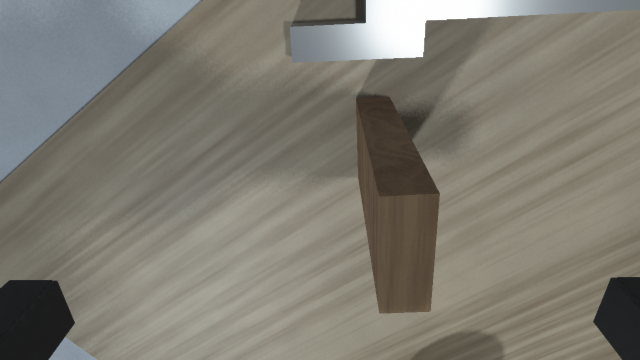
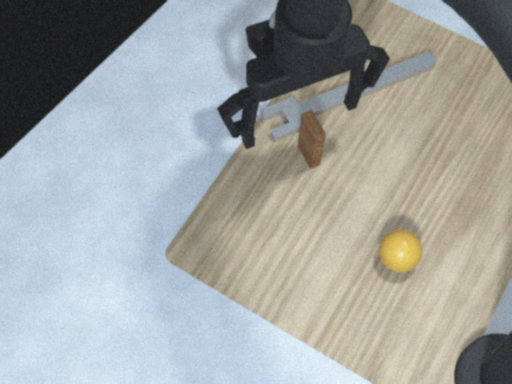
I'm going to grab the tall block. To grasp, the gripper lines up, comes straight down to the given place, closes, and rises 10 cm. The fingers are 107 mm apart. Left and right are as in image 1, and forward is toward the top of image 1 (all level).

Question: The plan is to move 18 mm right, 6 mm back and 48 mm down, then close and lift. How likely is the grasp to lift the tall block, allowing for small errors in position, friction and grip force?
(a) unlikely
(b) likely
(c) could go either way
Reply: b

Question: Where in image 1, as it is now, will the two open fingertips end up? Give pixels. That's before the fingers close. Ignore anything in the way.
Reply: [215, 205] and [557, 202]

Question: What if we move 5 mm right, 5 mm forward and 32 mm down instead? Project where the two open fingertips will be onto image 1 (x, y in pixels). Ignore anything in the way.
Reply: [149, 200] and [553, 196]

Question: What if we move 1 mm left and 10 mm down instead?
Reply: [87, 268] and [566, 266]

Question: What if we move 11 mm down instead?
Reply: [95, 266] and [570, 263]

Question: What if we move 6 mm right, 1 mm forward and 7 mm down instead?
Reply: [112, 274] and [609, 271]
